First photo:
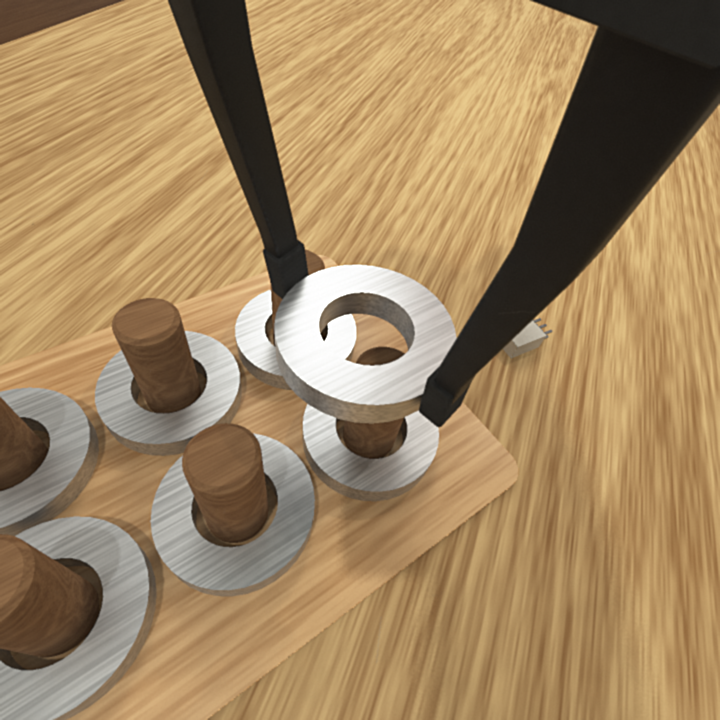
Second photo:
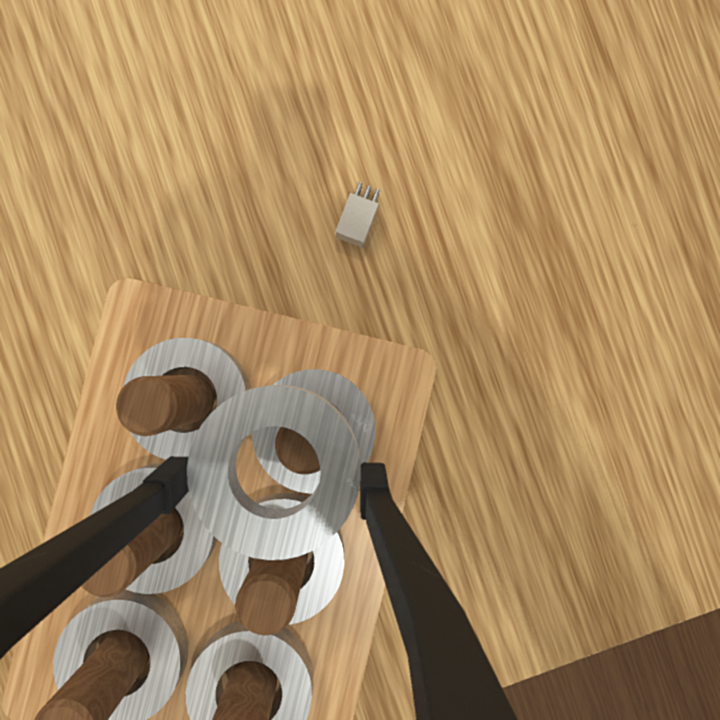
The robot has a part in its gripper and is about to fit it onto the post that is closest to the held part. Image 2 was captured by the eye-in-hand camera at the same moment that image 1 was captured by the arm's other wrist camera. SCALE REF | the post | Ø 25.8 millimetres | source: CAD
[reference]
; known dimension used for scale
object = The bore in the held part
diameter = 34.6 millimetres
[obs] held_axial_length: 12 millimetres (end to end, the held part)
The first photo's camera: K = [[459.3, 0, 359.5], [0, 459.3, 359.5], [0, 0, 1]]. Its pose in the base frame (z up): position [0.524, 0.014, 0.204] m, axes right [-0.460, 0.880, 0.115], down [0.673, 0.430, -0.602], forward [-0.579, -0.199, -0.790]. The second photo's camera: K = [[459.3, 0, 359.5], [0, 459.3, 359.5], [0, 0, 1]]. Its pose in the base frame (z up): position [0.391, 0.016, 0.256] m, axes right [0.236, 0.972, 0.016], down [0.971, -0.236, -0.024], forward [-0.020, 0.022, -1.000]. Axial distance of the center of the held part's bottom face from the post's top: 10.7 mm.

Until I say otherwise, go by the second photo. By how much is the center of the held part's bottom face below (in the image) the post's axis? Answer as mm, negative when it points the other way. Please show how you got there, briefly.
Leading end at (279, 465), post at (304, 445)
Gap along the axis ≈ 10.7 mm
Pushed straight on, it lands at (283, 460)
Its miss has a component of 15.3 px toward the bottom of the picture
Scale that way ≈ 2.37 px/mm
Offset = 15.3 / 2.37 = 6.5 mm
So: 6.5

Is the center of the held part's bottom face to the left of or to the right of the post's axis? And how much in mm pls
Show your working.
Leading end at (279, 465), post at (304, 445)
Gap along the axis ≈ 10.7 mm
Pushed straight on, it lands at (283, 460)
Its miss has a component of 21.2 px left
Scale that way ≈ 2.36 px/mm
Offset = 21.2 / 2.36 = 9.0 mm
So: 9.0 mm left

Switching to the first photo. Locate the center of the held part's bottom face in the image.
(363, 347)

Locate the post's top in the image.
(387, 368)

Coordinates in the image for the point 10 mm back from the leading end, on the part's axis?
(366, 330)

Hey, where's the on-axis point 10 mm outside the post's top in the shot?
(391, 353)

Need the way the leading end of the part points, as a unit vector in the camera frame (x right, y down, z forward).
[-0.12, 0.60, 0.79]

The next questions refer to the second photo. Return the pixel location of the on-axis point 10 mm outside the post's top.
(301, 449)

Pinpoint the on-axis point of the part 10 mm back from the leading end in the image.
(275, 471)

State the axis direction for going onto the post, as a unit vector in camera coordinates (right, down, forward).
[-0.02, 0.02, 1.00]

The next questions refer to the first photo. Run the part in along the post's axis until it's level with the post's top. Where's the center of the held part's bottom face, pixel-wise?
(359, 364)
